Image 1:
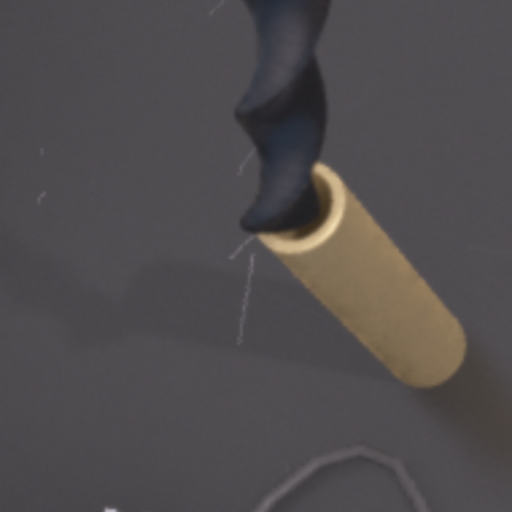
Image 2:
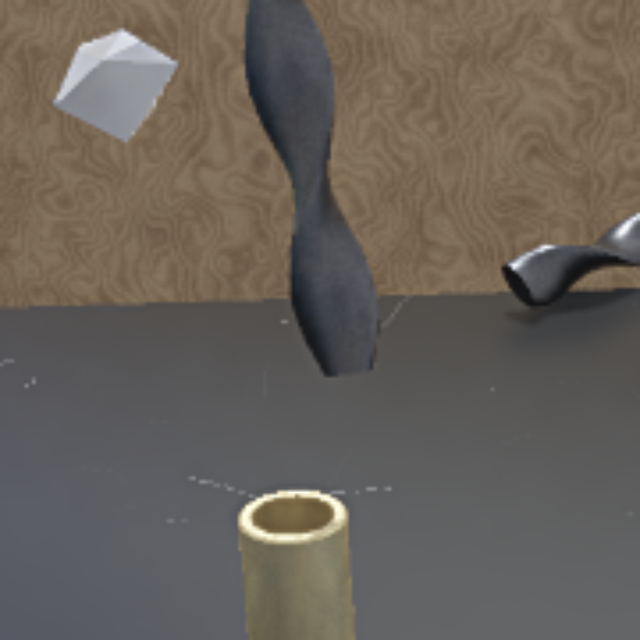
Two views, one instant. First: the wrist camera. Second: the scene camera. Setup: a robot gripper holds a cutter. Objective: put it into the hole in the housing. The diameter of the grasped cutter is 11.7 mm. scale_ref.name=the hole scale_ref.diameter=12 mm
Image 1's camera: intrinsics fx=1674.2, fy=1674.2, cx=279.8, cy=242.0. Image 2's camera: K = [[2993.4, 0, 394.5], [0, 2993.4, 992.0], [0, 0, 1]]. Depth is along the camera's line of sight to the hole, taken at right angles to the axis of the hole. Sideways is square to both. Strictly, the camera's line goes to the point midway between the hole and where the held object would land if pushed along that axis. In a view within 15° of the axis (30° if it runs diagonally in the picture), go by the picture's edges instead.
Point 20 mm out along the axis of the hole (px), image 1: (245, 148)
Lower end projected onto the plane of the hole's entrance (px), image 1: (324, 264)
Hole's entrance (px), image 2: (292, 515)
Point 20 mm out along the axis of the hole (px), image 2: (282, 383)

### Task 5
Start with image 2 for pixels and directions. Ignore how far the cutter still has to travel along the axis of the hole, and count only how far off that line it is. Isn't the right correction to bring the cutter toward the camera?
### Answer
Yes

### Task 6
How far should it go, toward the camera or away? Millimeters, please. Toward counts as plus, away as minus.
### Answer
+6.8 mm

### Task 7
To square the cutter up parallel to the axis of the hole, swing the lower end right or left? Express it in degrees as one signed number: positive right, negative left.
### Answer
-7.7

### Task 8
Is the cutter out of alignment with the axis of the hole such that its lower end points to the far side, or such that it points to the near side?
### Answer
Near side
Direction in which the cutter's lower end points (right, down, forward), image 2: [0.20, 0.94, 0.28]
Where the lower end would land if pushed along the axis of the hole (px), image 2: (355, 488)
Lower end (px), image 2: (348, 372)
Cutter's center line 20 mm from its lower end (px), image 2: (319, 225)
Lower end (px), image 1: (280, 216)
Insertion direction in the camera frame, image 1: [0.37, 0.38, 0.85]
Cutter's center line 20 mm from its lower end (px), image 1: (280, 143)
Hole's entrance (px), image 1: (296, 205)
